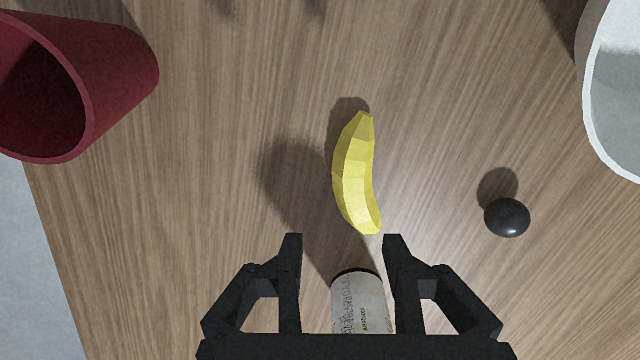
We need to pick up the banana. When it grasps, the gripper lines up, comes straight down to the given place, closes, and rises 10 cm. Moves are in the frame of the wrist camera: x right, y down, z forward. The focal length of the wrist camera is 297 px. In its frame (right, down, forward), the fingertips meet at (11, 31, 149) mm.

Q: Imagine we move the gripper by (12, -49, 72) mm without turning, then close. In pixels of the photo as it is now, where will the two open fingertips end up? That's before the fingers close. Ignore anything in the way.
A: (324, 156) and (378, 156)

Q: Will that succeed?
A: Yes.

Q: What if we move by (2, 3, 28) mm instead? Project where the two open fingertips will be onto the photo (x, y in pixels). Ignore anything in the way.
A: (309, 236) and (376, 236)

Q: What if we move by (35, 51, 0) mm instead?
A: (371, 343) and (451, 343)
